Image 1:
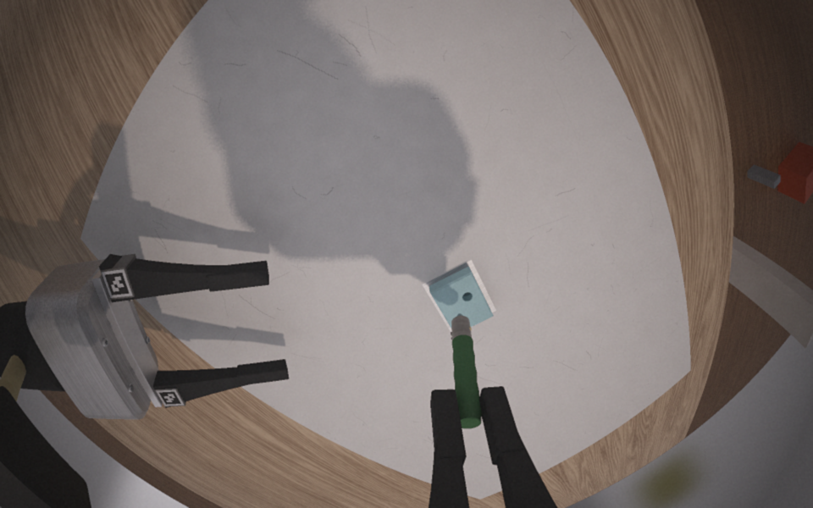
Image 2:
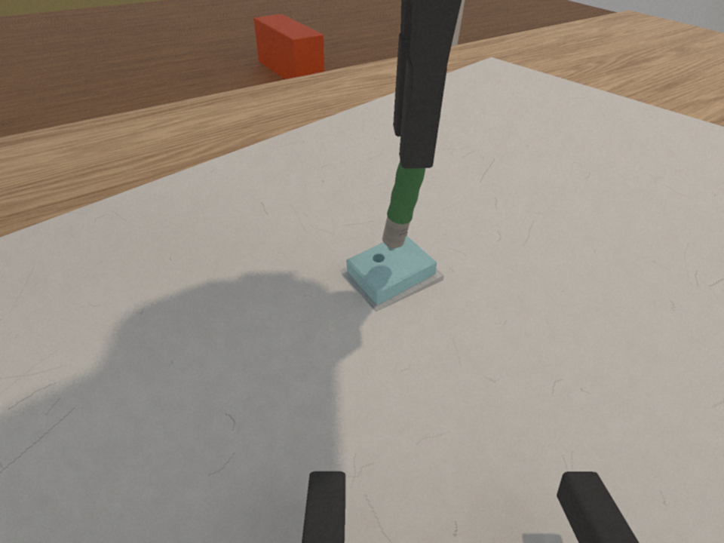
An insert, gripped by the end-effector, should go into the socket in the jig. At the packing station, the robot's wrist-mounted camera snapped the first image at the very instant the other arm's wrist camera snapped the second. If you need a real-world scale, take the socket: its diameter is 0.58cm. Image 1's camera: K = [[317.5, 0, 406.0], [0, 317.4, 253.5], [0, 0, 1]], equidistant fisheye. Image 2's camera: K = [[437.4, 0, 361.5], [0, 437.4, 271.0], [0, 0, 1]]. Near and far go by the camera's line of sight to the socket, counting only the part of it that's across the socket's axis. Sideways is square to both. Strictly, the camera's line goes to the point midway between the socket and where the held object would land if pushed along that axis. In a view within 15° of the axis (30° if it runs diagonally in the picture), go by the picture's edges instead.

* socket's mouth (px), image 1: (467,297)
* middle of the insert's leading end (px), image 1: (459,315)
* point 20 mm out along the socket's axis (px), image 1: (474,315)
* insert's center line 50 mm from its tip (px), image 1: (466,391)
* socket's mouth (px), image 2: (378,257)
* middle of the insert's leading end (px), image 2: (391,248)
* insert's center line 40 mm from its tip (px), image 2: (409,176)
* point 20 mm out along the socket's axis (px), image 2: (377,225)
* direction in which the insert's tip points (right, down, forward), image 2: [-0.13, 0.64, 0.76]
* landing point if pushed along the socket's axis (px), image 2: (390,265)
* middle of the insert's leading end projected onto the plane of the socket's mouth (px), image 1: (456,305)
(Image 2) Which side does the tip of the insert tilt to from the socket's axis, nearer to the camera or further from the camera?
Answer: further
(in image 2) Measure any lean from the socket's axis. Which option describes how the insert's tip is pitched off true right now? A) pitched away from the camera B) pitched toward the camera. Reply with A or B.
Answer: A
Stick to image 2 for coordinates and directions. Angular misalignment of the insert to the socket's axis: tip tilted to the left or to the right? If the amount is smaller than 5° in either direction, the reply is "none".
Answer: left
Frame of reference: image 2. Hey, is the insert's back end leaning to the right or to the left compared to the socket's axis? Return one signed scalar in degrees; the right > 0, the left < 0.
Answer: +10
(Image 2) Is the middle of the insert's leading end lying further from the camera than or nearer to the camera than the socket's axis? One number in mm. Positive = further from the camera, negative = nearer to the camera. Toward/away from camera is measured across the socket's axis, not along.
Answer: -5.4
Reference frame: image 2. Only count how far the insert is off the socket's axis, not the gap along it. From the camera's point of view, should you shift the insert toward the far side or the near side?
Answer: The far side
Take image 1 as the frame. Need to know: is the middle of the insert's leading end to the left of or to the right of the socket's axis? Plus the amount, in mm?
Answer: left, 7.4 mm
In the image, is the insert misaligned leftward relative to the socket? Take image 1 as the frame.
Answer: Yes
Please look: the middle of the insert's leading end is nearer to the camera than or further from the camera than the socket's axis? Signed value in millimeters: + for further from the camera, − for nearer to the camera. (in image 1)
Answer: +2.9
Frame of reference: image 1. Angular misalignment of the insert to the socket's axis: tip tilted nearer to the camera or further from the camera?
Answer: nearer
